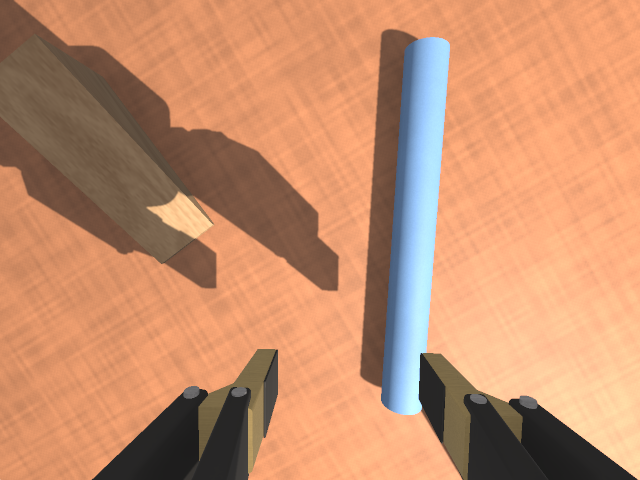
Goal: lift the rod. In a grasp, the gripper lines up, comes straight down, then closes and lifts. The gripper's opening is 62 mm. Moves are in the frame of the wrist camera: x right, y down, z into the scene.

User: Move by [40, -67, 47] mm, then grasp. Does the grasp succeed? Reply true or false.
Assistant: true

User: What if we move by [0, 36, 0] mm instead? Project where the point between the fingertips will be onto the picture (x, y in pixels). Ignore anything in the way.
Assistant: [348, 456]

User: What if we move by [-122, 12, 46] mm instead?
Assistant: [134, 360]

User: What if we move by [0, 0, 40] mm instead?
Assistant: [341, 342]

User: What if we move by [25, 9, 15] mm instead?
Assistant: [395, 378]

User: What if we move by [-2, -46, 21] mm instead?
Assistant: [340, 266]

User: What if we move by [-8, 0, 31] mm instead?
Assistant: [327, 348]
